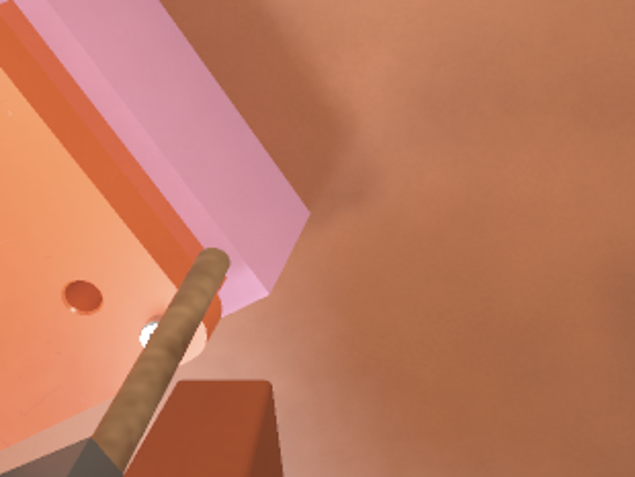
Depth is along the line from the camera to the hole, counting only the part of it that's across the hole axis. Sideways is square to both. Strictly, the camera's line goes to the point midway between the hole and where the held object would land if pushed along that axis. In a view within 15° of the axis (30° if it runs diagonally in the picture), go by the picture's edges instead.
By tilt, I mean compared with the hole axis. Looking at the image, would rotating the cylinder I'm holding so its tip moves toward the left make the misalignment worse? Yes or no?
Yes
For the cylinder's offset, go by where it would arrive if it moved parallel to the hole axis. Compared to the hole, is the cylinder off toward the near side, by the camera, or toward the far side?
Toward the near side, 17.7 mm.
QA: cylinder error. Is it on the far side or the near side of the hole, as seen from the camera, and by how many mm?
Near side, 17.7 mm
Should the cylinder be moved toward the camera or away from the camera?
away from the camera
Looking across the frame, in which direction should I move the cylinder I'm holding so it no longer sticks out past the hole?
To the left.
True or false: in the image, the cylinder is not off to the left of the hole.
True
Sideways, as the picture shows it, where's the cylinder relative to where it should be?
Too far right
